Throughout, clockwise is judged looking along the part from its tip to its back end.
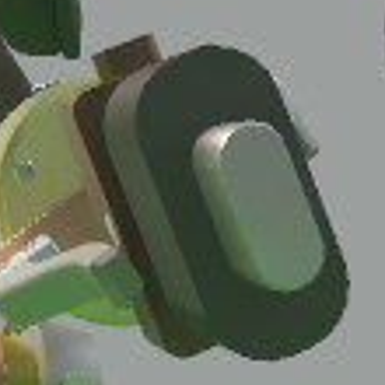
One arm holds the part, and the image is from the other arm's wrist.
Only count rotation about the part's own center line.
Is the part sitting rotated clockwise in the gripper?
Yes
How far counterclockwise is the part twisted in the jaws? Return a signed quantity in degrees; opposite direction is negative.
-15
